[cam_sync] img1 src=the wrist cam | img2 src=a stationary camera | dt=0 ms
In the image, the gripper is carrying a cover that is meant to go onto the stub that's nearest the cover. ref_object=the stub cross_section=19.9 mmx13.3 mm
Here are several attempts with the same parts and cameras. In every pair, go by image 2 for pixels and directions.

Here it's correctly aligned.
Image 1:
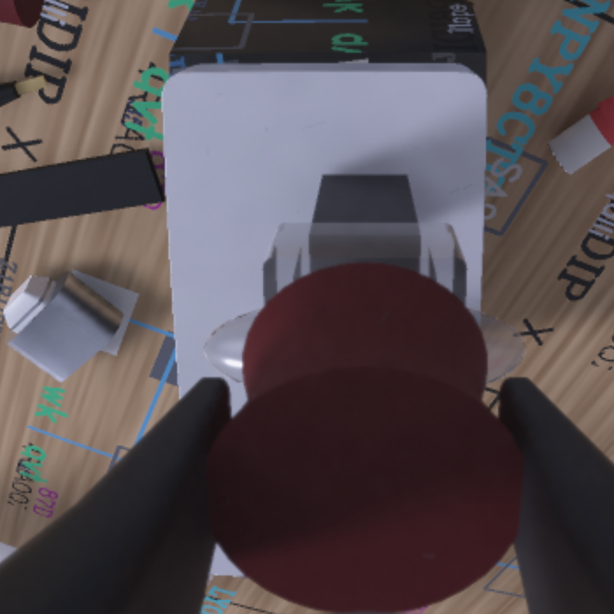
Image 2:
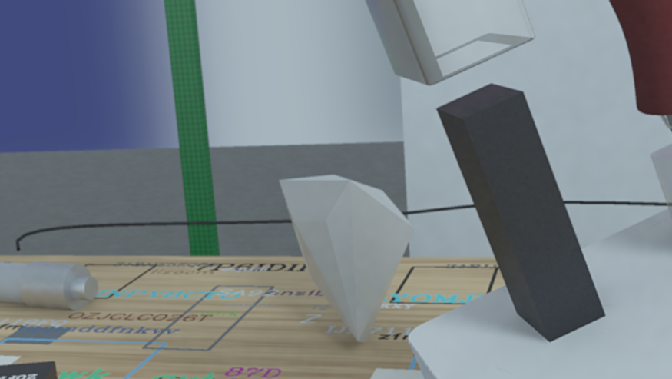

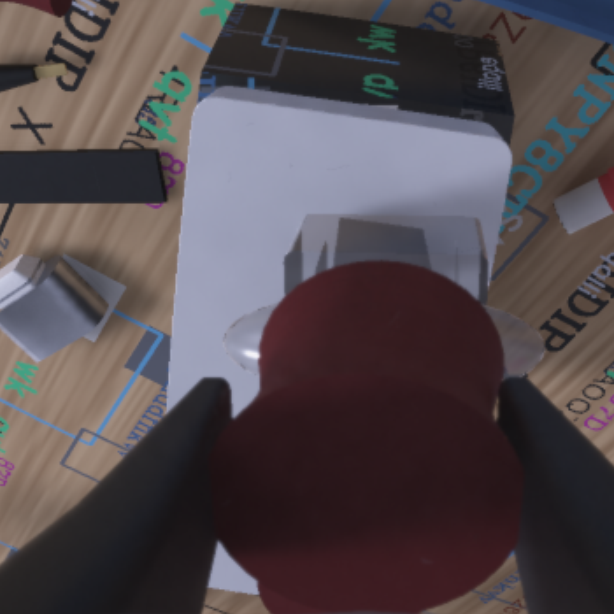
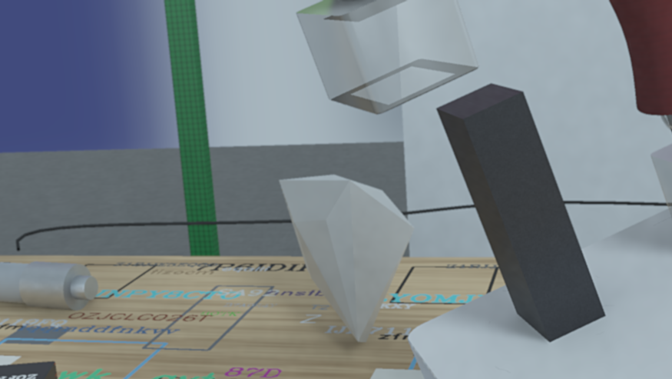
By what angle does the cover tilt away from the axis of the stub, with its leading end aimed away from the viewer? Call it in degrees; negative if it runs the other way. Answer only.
3

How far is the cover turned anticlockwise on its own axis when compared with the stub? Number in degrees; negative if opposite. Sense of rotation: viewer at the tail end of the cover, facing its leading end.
8

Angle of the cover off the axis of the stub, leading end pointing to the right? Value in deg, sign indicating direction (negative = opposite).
-2

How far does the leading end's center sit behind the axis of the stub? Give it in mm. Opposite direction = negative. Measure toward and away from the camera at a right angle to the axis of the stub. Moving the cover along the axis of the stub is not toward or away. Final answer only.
-3.5
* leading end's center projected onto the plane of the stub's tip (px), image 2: [418, 128]
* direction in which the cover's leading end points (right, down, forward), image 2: [0.35, 0.88, 0.32]
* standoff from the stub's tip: 9.7 mm

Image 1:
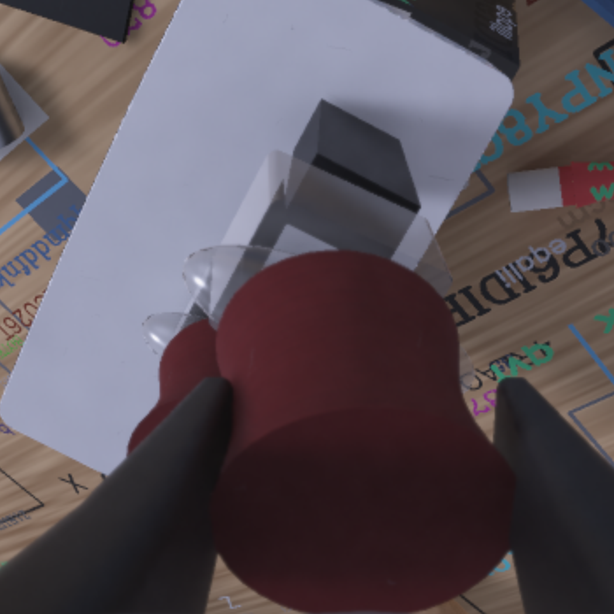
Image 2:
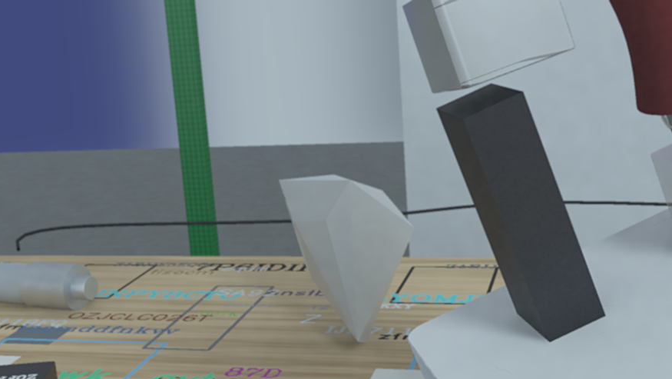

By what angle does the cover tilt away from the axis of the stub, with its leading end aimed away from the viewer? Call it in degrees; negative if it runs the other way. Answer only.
-8

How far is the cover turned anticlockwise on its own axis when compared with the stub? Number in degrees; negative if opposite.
0

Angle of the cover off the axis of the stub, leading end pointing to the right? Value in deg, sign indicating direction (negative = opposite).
-2

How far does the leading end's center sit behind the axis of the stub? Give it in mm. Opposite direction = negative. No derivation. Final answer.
-1.1
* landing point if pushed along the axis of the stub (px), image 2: [506, 90]
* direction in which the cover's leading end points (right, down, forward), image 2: [0.34, 0.93, 0.13]
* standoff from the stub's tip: 4.0 mm
